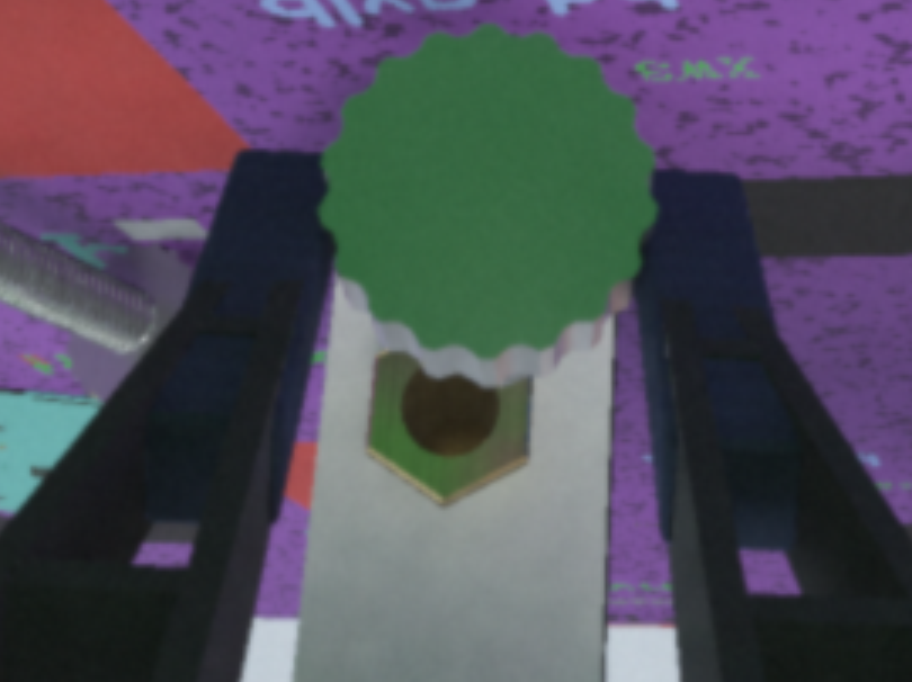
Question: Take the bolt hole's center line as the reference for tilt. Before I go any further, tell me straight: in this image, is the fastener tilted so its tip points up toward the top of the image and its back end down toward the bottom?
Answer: Yes
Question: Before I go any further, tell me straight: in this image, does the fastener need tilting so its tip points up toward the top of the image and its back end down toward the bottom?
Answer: No
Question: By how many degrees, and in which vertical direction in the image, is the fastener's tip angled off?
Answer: 3.9° up
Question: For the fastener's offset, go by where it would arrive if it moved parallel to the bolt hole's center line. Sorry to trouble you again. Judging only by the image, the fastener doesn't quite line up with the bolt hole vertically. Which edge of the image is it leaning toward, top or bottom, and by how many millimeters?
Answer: Bottom, 1 mm
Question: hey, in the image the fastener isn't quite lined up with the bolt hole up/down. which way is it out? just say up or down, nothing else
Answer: down
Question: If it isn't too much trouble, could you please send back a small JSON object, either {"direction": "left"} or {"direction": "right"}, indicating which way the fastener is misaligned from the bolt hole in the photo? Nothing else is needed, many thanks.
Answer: {"direction": "right"}
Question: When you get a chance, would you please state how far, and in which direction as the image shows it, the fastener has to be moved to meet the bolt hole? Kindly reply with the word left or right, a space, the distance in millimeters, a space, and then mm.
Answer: left 6 mm
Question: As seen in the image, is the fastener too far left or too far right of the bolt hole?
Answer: Too far right
